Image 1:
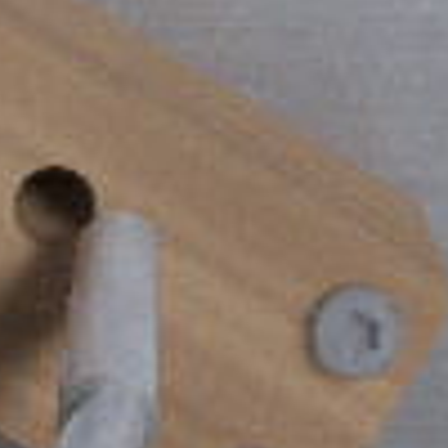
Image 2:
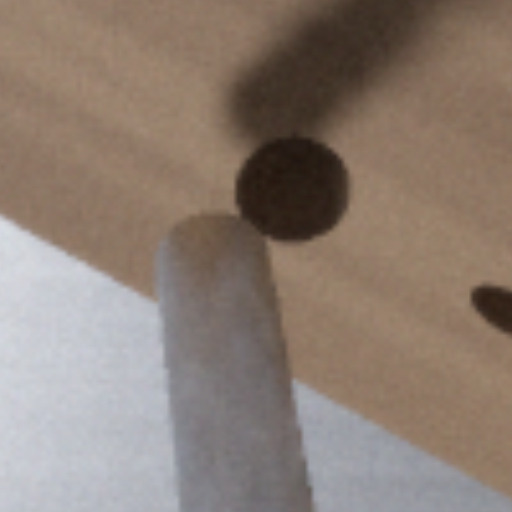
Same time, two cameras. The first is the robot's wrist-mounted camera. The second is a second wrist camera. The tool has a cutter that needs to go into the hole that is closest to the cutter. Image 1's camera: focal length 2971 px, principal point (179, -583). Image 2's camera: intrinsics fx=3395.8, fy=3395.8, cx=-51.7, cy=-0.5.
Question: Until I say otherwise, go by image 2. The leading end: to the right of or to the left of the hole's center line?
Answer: left

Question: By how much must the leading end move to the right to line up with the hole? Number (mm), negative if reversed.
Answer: 4.4

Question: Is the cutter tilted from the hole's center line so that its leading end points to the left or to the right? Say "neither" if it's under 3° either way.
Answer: neither

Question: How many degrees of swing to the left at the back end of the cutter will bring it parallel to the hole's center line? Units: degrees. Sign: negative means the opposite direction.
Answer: 1

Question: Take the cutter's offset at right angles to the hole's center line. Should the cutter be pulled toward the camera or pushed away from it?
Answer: pushed

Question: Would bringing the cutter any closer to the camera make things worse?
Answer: Yes
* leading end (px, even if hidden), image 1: (117, 249)
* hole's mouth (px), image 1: (54, 207)
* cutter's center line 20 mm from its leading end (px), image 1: (111, 340)
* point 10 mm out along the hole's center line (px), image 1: (52, 246)
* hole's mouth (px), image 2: (293, 190)
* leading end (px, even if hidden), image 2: (212, 259)
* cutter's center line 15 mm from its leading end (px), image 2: (232, 404)
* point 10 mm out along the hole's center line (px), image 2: (304, 276)
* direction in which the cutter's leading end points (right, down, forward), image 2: [0.01, -0.36, 0.93]
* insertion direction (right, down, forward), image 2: [0.04, -0.37, 0.93]
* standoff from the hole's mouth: 9.2 mm
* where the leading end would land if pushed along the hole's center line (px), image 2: (205, 181)
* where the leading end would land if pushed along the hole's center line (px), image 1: (117, 214)

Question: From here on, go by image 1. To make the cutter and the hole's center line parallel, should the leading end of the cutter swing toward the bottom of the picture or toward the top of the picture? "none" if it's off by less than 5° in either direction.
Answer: none

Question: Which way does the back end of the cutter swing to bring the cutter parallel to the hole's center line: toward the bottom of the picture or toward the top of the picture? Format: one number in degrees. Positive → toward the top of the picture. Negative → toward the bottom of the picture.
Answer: 0
